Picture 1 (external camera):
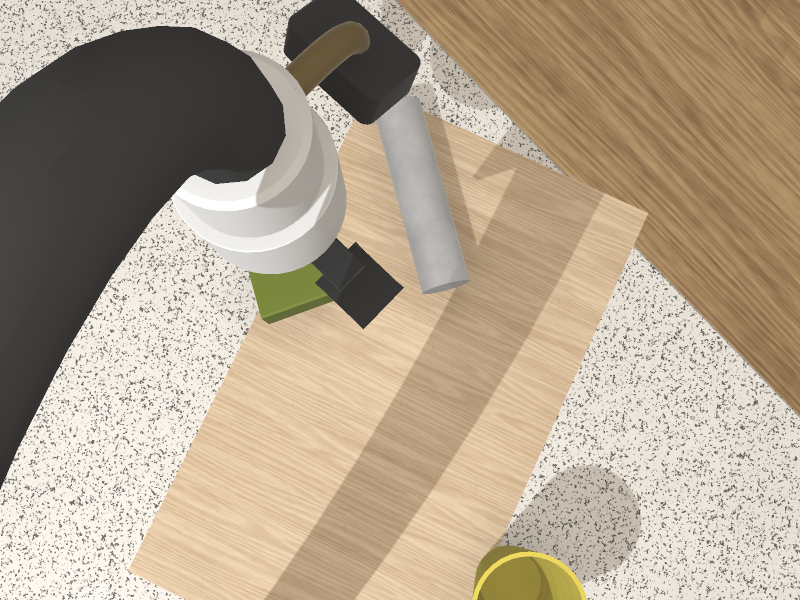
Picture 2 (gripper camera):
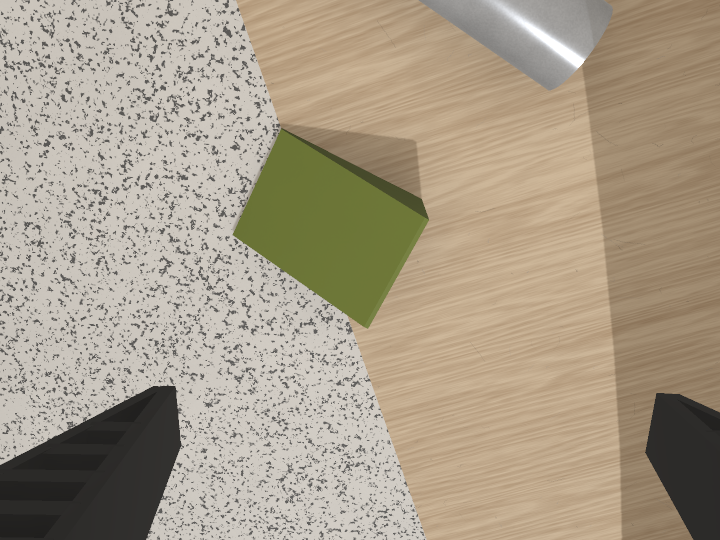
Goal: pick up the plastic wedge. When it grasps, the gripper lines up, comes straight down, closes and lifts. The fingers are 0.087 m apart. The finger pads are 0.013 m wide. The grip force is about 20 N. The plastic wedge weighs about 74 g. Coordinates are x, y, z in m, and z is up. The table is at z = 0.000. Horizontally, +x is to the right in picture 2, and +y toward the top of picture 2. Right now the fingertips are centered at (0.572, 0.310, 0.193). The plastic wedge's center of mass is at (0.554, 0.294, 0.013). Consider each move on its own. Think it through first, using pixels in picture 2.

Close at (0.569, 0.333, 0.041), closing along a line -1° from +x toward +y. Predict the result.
Open fingertips: (269, 157) and (490, 160)
Their height above the table: 0.041 m
Way in: clear.
Between the pads: nothing. They close 0.026 m short of it.
Answer: The fingers miss it, and close on air.

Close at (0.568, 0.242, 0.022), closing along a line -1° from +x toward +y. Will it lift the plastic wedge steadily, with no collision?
Open fingertips: (282, 344) and (468, 346)
Their height above the table: 0.022 m
Way in: clear.
Between the pads: nothing. They close 0.009 m to the side of it.
Answer: No.
